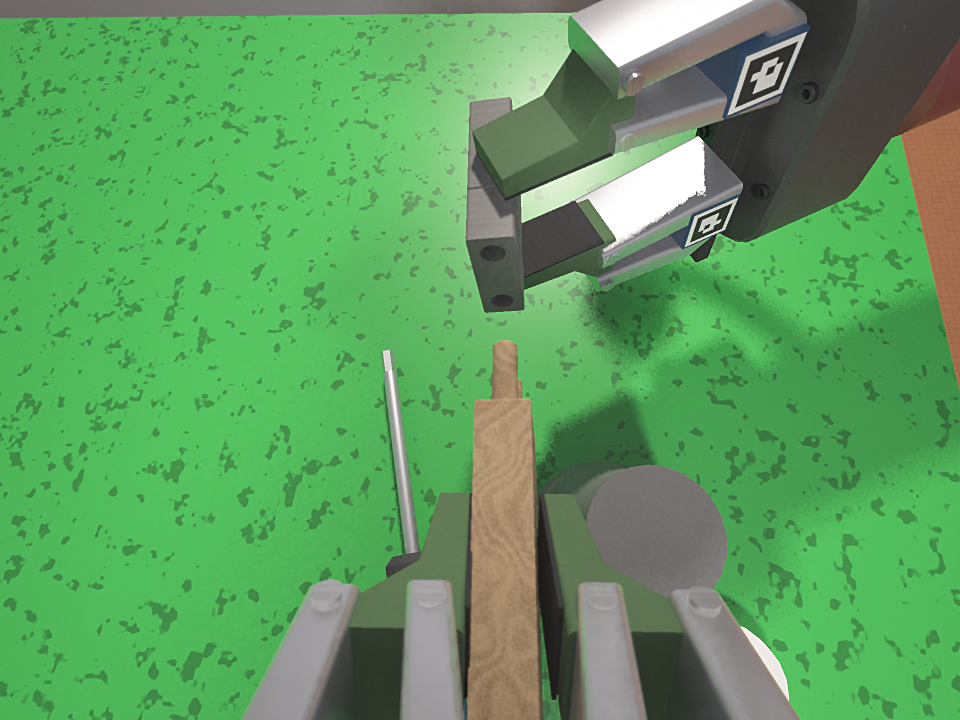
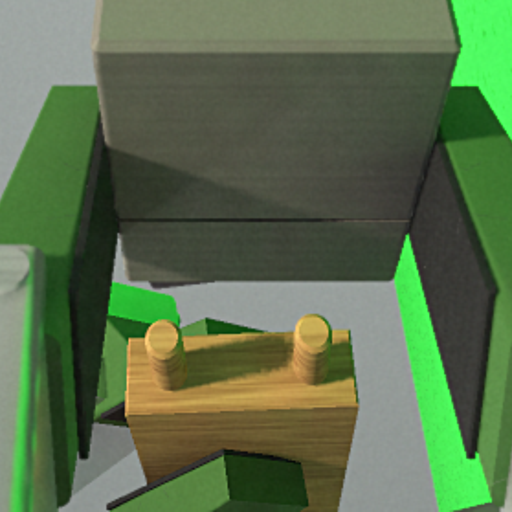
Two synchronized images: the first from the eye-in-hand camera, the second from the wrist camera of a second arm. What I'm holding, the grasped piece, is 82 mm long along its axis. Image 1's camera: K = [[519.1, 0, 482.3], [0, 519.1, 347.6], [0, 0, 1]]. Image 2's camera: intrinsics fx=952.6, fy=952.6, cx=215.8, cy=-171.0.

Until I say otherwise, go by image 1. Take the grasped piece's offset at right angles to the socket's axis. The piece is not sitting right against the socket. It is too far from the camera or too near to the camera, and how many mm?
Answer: Too near to the camera, by 2.5 mm.
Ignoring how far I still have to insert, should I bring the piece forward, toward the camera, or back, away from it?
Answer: I should bring it back.
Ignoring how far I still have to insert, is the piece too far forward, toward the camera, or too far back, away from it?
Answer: It's too far forward.
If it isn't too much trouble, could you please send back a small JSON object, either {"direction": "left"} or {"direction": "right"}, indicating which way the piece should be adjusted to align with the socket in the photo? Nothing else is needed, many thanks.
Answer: {"direction": "left"}
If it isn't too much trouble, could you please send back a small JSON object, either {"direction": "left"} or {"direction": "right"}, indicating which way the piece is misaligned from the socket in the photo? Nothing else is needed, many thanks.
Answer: {"direction": "right"}
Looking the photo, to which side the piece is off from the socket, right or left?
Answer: Right
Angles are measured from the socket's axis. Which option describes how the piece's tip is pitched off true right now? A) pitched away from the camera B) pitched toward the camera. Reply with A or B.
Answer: B
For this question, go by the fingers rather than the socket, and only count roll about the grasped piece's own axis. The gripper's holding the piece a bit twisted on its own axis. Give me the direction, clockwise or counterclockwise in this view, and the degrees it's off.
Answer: Counterclockwise, 7°
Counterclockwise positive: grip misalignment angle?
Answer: +7°
